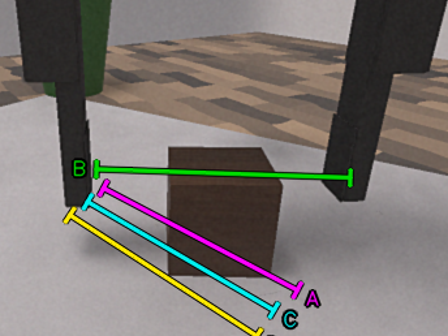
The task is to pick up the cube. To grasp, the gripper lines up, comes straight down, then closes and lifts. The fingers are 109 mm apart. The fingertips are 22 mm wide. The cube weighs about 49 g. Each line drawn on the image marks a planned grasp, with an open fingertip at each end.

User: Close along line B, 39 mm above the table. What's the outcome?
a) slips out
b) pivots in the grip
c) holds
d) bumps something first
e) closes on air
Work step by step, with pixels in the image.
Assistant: Open fingertips: [96, 169] and [350, 177]
Way in: clear.
The fingers overlap it by 5 mm from their tips.
Width at the pads: 44 mm
Once gripped, the pads press on it head-on.
Weight: about 49 g
Center of mass: [216, 208], 1 mm horizontally from the middle of where it's gripped
The pads can hold that.
Answer: c
